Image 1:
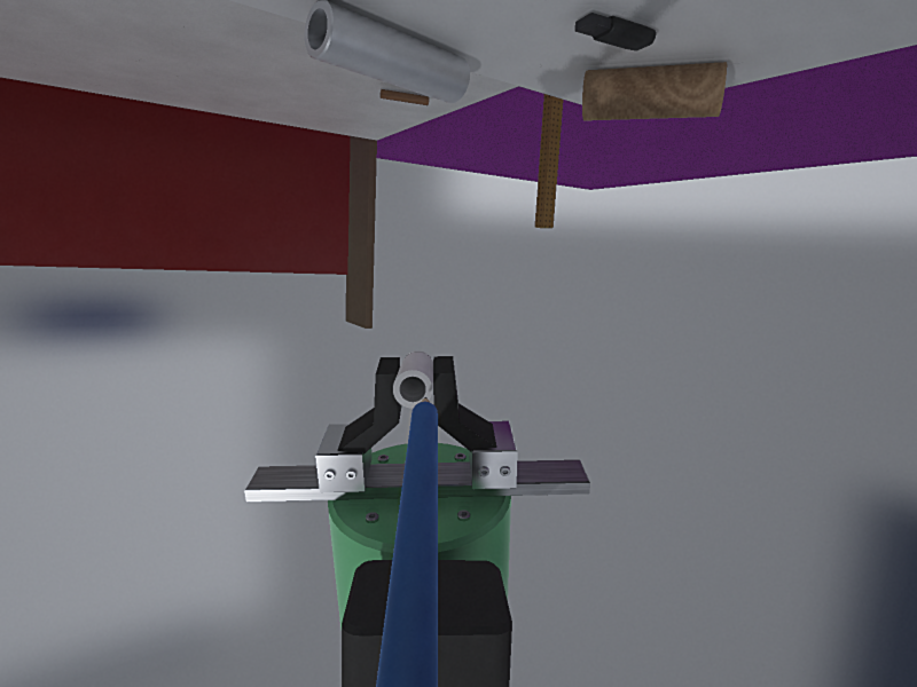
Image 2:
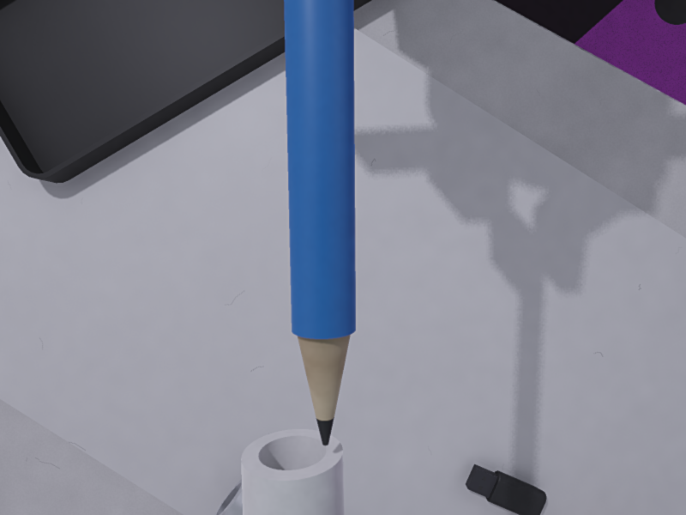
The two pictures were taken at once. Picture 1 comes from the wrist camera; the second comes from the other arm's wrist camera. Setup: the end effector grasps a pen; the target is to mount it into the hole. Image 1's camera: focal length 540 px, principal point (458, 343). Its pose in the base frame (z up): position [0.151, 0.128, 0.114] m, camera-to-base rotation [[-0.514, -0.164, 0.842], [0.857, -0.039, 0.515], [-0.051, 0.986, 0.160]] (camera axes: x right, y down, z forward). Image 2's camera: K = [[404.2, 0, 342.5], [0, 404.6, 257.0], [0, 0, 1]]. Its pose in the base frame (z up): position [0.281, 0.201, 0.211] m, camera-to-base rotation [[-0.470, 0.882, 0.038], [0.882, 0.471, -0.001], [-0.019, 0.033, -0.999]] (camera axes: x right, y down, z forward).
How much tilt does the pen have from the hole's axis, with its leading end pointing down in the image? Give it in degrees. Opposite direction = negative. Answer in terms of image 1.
-4

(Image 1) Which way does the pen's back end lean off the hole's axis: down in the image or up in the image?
Down

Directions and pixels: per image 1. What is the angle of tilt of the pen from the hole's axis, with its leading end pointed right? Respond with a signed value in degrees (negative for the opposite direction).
-1

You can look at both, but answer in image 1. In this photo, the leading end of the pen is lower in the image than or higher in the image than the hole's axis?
Lower
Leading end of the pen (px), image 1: (425, 398)
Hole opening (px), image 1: (412, 389)
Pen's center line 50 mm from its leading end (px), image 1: (421, 465)
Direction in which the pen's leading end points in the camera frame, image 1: [-0.04, -0.23, 0.97]
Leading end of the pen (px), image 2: (325, 444)
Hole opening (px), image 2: (292, 451)
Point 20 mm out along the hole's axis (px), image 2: (288, 299)
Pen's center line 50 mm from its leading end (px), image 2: (319, 22)
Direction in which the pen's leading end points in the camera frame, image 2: [0.01, 1.00, 0.10]
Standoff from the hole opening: 2 mm
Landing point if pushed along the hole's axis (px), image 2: (325, 460)
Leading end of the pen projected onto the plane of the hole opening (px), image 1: (425, 396)

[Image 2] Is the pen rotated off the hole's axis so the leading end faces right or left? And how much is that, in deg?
0°

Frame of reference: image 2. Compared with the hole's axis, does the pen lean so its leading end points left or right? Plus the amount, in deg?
0°
